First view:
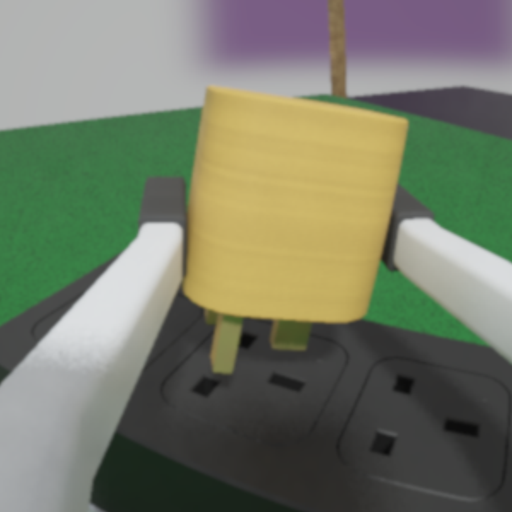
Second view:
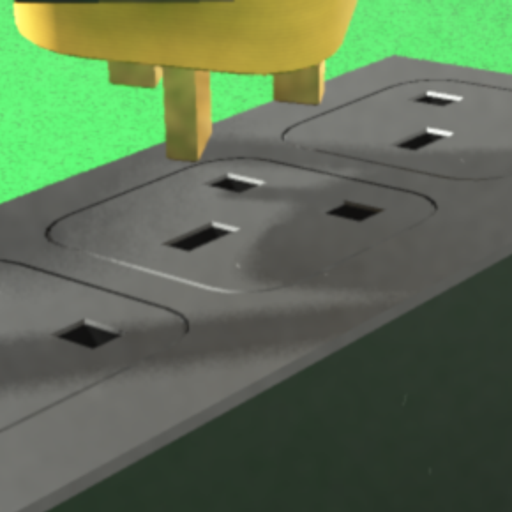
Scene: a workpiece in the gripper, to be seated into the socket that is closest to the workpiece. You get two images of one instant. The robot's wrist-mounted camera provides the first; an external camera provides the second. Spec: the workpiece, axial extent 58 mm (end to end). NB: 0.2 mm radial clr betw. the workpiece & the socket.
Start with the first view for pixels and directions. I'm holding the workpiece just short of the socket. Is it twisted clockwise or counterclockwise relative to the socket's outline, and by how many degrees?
Counterclockwise, 33 degrees.
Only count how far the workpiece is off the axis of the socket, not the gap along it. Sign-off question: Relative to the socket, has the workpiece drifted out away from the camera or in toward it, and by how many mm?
In toward the camera, 4 mm
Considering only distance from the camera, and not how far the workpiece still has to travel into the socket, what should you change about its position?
Move it farther from the camera
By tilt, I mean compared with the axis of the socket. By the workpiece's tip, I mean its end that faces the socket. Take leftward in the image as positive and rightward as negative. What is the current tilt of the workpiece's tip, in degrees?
7°
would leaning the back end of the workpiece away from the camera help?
no
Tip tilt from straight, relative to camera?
9° toward the camera.
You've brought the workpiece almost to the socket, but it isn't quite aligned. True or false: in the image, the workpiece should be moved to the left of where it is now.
False
